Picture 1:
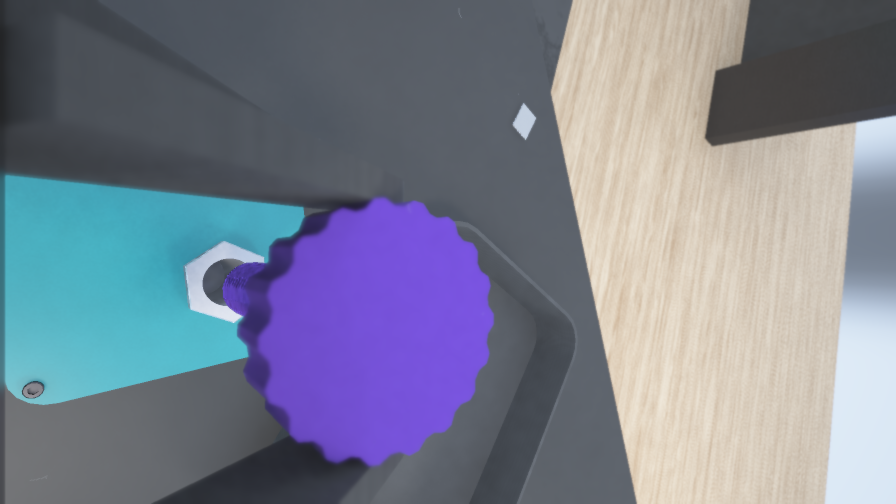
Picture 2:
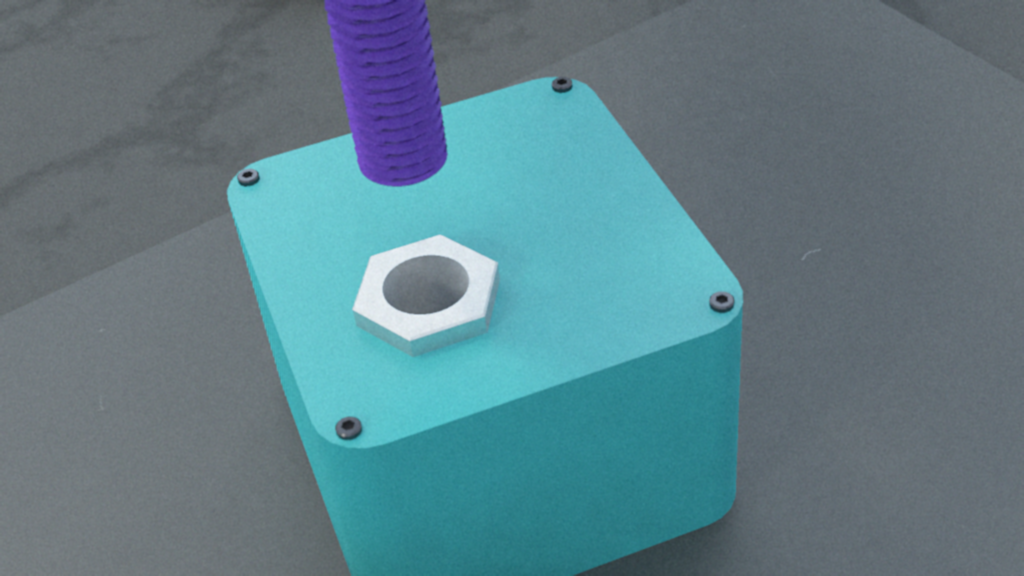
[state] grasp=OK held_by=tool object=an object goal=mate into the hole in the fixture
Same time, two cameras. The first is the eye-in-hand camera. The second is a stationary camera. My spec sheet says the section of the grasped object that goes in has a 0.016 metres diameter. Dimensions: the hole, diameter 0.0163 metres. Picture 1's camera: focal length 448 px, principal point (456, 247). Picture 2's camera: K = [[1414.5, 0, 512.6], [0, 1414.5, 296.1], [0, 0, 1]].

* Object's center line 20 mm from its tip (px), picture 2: (386, 61)
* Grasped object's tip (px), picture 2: (403, 159)
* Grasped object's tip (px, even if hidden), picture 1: (251, 288)
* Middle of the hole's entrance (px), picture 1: (229, 282)
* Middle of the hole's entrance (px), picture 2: (425, 284)
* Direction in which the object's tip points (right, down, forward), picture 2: [0.09, 0.72, 0.69]
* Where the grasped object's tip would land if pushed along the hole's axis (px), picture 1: (229, 282)
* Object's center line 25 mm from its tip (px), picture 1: (277, 295)
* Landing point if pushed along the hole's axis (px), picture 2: (425, 284)
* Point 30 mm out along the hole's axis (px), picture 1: (252, 288)
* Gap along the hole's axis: 29 mm
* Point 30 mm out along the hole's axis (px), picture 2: (403, 155)
